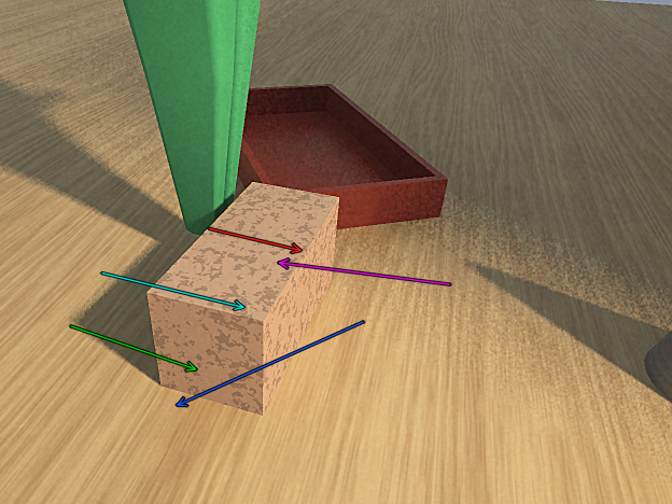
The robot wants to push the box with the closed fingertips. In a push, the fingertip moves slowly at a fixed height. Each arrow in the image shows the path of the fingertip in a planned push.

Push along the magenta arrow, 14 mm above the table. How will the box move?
It slides, and turns counterclockwise by about 30° (seen from above).
